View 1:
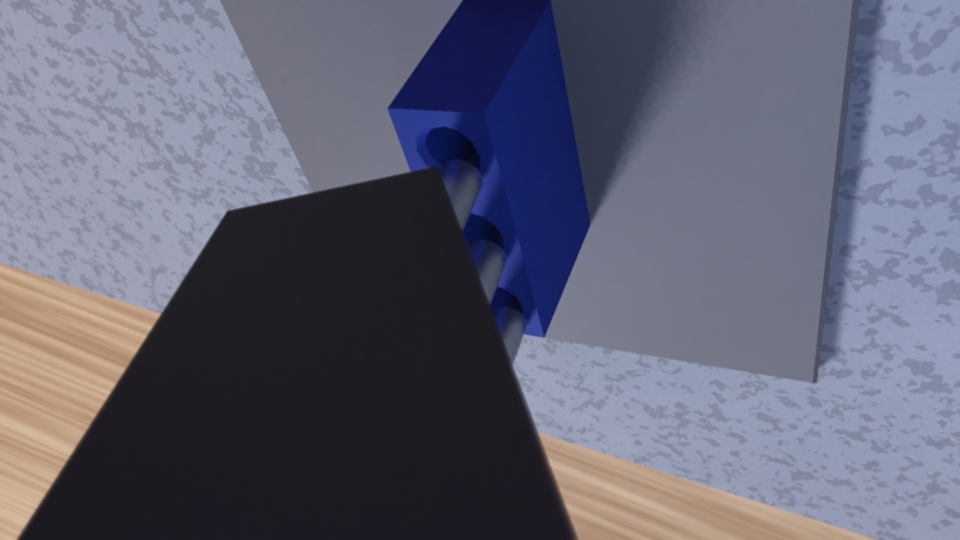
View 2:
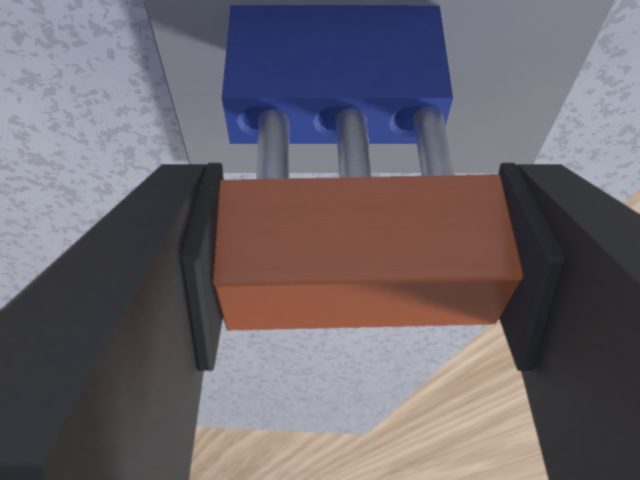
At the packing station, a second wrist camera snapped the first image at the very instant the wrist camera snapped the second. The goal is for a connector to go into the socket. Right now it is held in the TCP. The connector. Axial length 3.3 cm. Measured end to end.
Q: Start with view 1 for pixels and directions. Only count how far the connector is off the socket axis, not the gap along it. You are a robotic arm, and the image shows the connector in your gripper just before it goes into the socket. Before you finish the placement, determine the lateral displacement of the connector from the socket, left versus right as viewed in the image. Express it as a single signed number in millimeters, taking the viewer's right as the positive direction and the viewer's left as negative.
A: +2 mm
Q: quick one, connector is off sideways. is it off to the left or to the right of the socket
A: to the right
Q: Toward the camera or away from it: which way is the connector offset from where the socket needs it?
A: Away
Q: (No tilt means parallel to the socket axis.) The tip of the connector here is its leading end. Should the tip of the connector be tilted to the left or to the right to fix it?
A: The tip should be tilted to the right.
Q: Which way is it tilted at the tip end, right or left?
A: left
